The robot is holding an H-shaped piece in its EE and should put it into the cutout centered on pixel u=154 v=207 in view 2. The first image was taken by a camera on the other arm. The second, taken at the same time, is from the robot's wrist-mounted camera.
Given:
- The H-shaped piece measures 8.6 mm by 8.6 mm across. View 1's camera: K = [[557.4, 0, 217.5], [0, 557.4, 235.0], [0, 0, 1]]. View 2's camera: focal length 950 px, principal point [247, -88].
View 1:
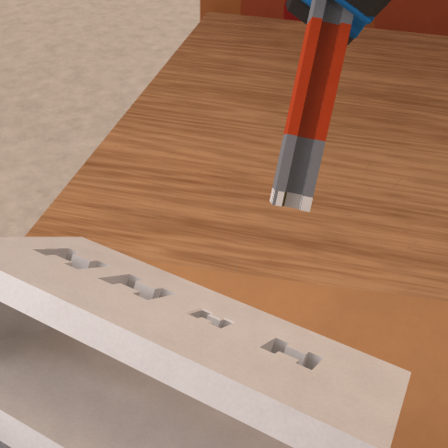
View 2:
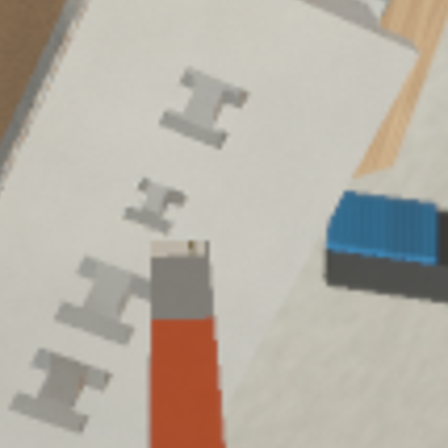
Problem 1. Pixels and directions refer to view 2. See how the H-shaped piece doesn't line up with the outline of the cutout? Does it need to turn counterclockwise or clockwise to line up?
clockwise
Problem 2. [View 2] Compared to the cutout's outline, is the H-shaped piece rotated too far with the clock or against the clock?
against
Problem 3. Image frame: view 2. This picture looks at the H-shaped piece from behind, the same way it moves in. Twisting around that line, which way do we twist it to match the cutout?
Clockwise.
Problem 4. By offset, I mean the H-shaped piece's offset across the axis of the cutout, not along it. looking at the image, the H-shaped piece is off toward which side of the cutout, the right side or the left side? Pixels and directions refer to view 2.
the right side
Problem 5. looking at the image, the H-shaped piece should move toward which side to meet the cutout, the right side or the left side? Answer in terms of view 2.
the left side
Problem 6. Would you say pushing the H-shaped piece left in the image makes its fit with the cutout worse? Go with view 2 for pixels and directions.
No
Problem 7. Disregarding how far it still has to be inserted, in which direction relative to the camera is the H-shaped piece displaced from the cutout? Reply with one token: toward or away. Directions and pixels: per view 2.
toward
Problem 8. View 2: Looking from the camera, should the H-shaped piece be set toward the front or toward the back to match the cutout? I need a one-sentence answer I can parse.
It should be set toward the back.
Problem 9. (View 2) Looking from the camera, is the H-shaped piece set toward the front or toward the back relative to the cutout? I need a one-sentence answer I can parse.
It is set toward the front.
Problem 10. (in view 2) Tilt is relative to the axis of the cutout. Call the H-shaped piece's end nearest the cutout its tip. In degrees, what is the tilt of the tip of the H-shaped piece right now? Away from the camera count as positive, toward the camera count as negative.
-6°
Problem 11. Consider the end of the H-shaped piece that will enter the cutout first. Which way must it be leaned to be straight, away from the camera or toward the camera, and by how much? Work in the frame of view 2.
Away from the camera, 6°
